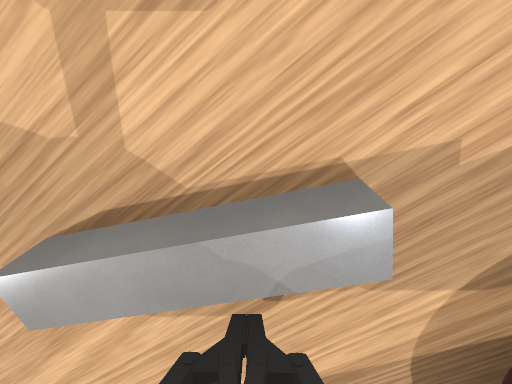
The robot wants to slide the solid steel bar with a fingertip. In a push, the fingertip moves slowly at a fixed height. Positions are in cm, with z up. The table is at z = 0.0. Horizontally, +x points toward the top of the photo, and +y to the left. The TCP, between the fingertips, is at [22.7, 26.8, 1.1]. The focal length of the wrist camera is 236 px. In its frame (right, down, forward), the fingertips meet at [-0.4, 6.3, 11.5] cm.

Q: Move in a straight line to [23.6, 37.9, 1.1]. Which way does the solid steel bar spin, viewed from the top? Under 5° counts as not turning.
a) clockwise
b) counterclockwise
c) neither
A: c
